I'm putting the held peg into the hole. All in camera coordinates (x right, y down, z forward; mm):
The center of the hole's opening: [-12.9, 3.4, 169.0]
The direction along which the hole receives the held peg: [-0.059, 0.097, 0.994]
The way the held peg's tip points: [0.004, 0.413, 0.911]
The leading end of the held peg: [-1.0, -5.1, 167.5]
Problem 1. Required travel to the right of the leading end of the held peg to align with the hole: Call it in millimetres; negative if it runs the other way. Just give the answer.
-11.7
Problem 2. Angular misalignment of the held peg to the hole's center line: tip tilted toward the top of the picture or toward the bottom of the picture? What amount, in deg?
19° down
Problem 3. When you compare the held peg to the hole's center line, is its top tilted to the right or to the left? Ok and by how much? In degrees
3° left
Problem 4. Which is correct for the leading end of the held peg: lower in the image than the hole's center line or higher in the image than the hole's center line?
Higher
